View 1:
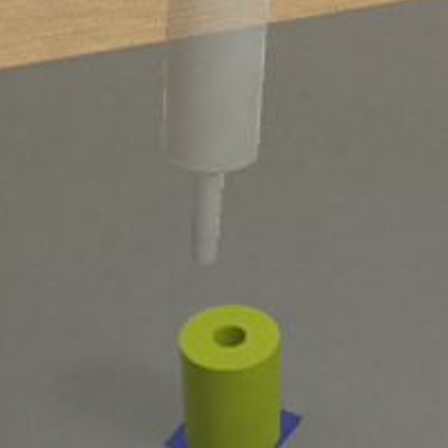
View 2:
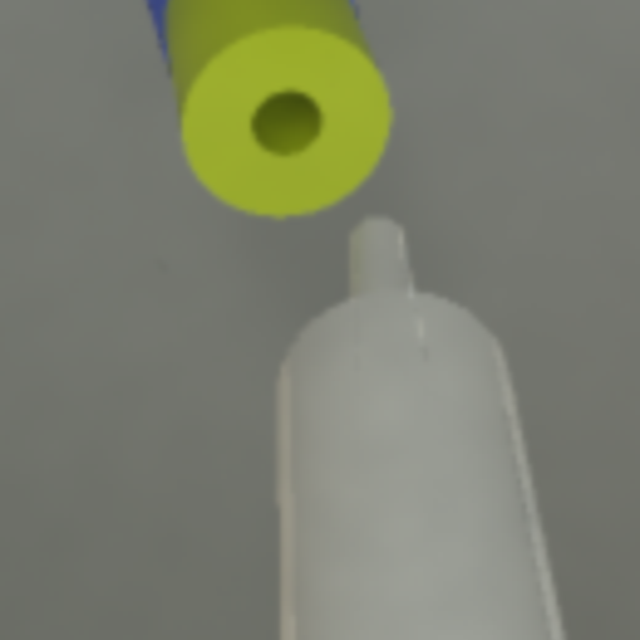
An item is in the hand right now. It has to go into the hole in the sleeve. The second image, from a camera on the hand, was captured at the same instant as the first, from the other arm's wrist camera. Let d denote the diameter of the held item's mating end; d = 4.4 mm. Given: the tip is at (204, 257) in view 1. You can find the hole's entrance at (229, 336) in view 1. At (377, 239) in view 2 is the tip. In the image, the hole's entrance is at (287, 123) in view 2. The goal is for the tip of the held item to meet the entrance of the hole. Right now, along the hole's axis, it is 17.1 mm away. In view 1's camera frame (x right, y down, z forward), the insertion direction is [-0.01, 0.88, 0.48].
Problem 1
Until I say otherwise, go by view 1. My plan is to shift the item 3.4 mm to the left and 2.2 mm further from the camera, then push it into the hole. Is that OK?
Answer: Not yet. That move goes the wrong way. Swing the item's tail end 5 deg to the left and 5 deg nearer to the camera, pivoting on its tip. Shift the item 3.4 mm to the right and 2.2 mm further from the camera. Then slide it straight in.
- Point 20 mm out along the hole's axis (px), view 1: (226, 232)
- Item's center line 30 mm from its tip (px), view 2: (408, 521)
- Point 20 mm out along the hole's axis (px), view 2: (325, 256)
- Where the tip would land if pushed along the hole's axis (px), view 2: (339, 127)
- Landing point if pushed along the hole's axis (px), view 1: (208, 346)
